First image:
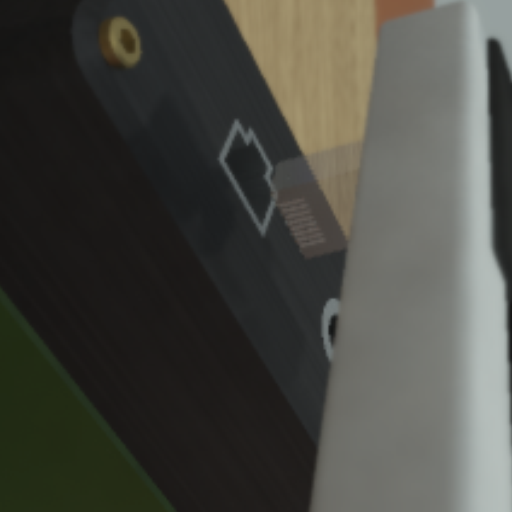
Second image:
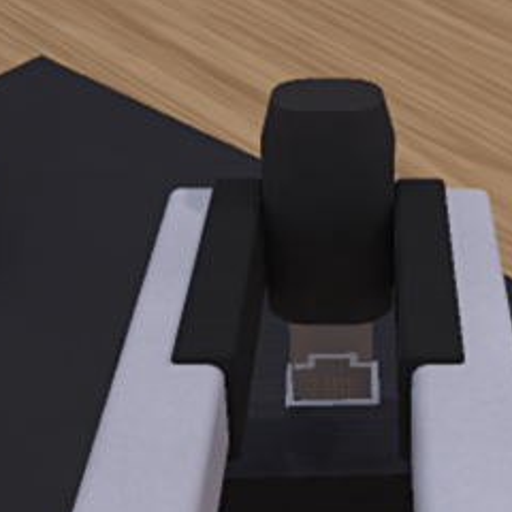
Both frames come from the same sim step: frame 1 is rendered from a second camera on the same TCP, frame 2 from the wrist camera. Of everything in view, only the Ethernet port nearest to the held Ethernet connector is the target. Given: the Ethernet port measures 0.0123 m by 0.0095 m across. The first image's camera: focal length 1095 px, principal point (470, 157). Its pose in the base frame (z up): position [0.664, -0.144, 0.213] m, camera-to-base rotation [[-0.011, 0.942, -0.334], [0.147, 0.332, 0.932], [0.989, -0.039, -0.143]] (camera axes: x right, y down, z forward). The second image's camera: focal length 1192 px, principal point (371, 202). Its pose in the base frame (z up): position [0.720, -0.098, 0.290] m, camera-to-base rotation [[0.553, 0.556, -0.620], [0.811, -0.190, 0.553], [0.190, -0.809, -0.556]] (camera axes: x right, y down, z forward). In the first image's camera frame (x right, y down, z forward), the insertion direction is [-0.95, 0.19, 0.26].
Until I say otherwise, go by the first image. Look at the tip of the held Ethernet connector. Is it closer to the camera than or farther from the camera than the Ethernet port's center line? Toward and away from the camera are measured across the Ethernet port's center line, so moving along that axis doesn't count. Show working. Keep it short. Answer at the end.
The first image: tip at (289, 211), Ethernet port at (249, 177)
The second image: tip at (332, 385), Ethernet port at (332, 383)
Let g be the gap along the axis, d the offset away from the first image's camera, and s the offset downward in the first image
s ≈ 5.6 mm
In the first image it looks 4.2 mm out along the axis: 0.9 g + 0.44 d - 0.01 s = 4.2
In the second image it looks 0.0 mm across the axis (right is positive): 0.6 d + 0.8 s = 0.0
Solving: g = 8.4 mm, d = -7.5 mm
Answer: closer
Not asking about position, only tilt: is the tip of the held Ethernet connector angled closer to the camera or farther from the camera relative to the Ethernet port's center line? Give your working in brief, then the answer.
Tip at (289, 211)
10 mm back along its center line: (360, 193)
If it were straight, that would be at (359, 197)
The difference has a component of 2.5 px farther from the camera
At about 2.76 px/mm, that's 2.5 / 2.76 = 0.9 mm
Its back end leans asin(0.9 / 10) = 5° that way, so its tip points closer to the camera
Answer: closer
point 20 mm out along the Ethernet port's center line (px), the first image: (380, 150)
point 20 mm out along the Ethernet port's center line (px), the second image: (329, 285)
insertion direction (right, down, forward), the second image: [0.01, 0.82, 0.57]
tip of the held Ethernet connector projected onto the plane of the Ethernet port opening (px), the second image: (334, 426)
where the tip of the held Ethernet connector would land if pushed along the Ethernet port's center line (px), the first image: (233, 222)
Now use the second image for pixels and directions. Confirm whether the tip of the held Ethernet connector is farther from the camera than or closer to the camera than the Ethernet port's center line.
closer
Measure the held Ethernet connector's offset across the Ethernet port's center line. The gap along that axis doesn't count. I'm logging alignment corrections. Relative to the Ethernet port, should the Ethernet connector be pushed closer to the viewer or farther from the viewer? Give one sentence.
It should be pushed farther from the viewer.
